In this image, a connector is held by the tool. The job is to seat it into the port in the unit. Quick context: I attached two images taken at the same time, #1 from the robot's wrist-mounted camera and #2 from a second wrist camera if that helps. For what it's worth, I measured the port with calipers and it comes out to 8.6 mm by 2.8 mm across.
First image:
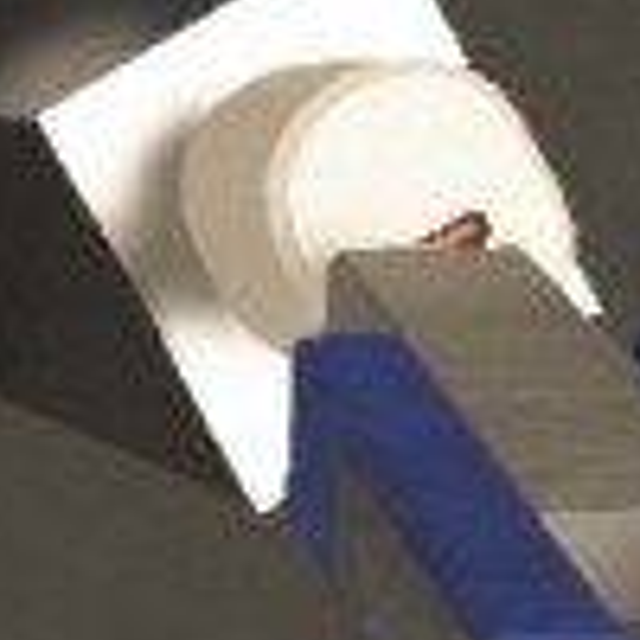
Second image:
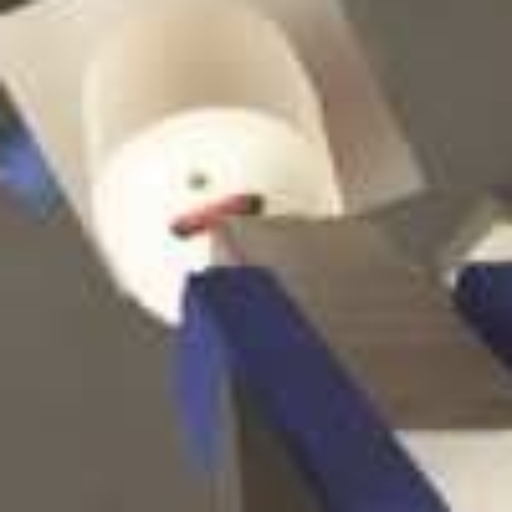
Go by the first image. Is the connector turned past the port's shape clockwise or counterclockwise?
clockwise
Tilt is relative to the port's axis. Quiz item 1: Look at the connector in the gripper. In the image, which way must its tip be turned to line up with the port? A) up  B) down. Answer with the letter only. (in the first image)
B
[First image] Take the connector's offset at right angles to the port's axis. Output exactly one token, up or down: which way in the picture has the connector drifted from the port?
down
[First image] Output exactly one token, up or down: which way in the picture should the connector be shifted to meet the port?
up
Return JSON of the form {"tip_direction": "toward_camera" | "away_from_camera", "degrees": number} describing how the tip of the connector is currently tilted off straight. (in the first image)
{"tip_direction": "away_from_camera", "degrees": 4}
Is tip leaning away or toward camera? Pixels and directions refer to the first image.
away
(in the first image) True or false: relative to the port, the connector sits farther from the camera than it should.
False
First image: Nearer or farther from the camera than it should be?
nearer
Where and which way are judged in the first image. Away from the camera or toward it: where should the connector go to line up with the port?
Away from it
